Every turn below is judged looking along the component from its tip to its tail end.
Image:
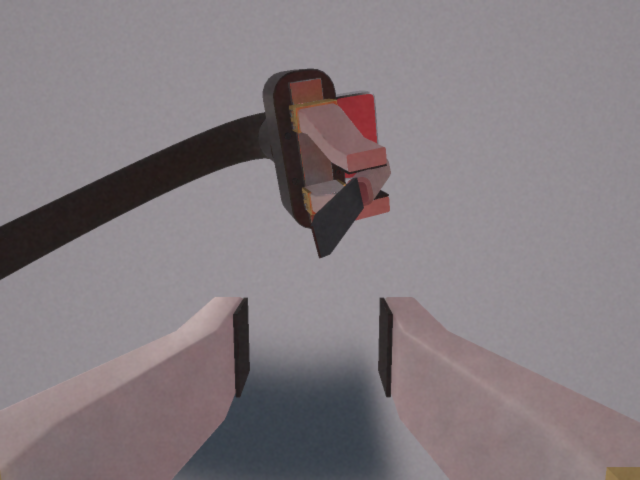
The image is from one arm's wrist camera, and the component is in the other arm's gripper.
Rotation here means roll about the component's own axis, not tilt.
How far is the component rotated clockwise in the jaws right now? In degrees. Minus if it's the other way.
-8.3
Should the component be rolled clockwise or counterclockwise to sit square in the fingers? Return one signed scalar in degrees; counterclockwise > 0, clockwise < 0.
-8.3
